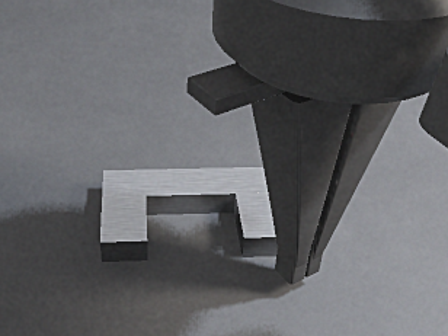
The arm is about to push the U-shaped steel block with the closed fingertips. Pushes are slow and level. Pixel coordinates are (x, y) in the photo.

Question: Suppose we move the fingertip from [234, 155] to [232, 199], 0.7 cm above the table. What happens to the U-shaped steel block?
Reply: It slides, and turns clockwise by about 25° (seen from above).
